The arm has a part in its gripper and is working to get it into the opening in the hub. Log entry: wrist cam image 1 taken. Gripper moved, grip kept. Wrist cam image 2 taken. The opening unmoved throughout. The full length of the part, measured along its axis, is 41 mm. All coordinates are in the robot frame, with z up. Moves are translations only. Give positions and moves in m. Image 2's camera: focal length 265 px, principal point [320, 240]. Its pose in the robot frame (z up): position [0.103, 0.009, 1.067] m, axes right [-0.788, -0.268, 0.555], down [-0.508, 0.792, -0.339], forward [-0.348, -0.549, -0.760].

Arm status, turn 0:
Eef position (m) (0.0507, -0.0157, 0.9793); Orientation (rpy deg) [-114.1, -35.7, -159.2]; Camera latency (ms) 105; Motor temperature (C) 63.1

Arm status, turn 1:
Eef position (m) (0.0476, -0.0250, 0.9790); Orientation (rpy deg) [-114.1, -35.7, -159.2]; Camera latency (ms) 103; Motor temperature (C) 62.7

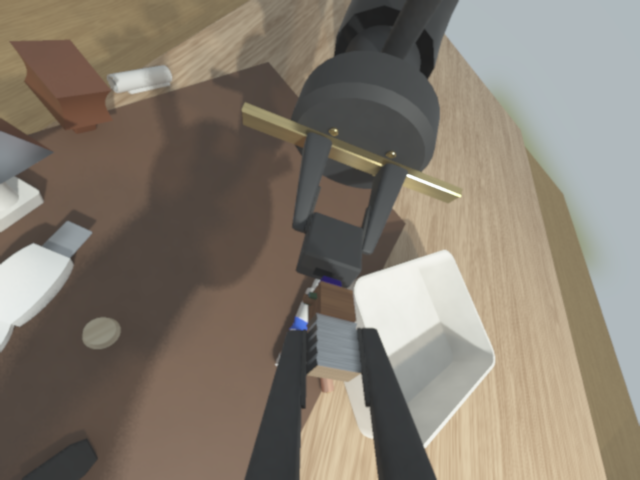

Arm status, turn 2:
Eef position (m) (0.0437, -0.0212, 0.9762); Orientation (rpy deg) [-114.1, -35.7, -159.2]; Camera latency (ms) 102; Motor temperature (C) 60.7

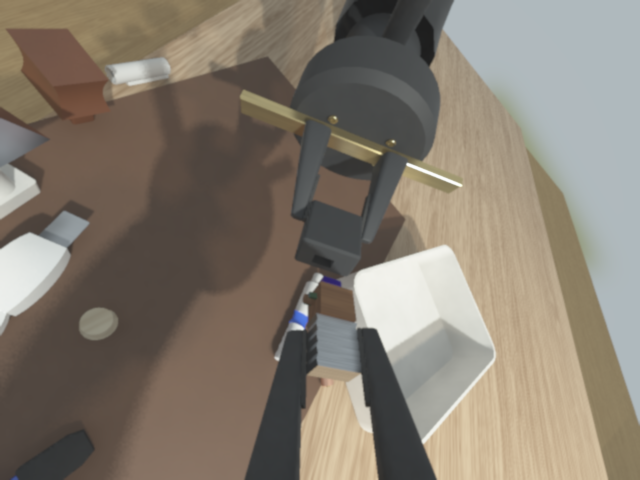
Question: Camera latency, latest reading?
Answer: 102 ms
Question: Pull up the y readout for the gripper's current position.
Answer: -0.0212 m
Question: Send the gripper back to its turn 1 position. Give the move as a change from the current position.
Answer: (0.0039, -0.0038, 0.0028)
